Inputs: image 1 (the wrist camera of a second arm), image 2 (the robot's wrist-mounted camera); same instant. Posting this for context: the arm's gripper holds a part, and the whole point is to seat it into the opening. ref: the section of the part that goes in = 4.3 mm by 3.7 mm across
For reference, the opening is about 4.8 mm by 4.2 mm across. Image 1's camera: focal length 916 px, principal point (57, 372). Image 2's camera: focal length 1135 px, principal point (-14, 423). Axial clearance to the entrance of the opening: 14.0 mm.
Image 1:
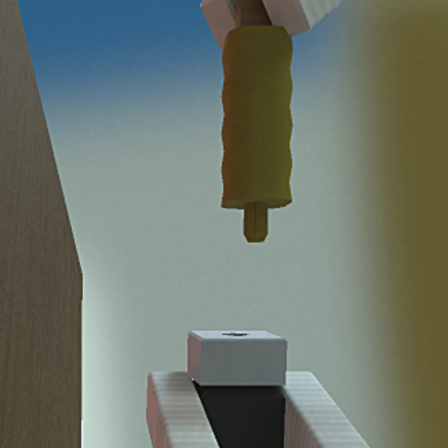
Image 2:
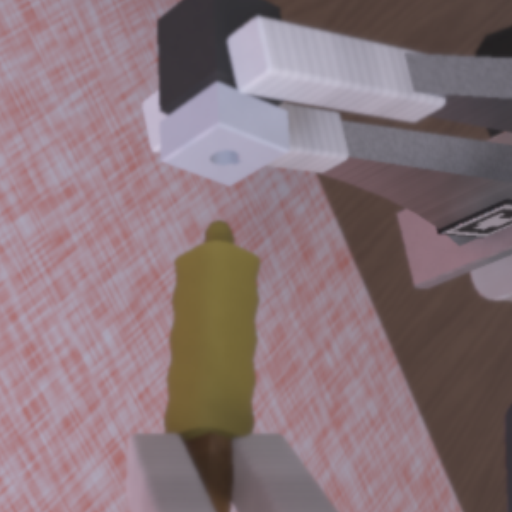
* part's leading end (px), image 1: (255, 241)
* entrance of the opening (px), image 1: (235, 334)
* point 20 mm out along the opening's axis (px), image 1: (238, 200)
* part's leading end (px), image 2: (219, 225)
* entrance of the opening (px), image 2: (224, 157)
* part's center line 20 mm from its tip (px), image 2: (212, 358)
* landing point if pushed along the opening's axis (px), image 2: (215, 135)
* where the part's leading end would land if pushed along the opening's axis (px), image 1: (253, 331)

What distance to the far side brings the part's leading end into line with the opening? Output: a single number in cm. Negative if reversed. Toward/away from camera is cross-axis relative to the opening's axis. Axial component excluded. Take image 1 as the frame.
-0.61

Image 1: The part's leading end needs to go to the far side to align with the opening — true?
no

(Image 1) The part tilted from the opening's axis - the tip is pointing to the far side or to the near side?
near side

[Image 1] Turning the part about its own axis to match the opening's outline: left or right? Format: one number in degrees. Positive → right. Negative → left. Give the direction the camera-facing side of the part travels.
0

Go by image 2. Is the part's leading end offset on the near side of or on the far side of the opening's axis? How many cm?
0.65 cm to the near side
